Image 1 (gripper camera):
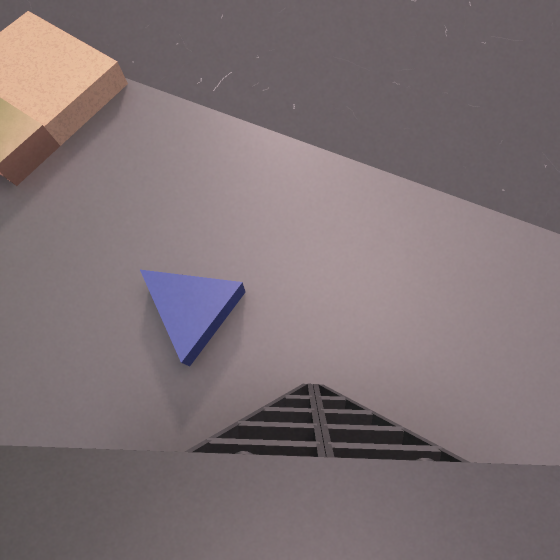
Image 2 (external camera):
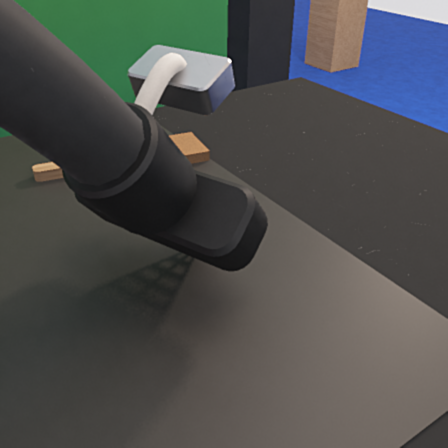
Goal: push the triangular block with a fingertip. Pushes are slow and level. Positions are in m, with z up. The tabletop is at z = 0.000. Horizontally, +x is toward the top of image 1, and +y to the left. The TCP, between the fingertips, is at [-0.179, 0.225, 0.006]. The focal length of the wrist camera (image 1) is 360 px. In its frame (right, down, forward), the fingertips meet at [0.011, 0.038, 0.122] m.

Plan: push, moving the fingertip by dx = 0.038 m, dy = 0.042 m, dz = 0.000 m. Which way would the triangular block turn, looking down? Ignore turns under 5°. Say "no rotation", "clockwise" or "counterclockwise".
counterclockwise
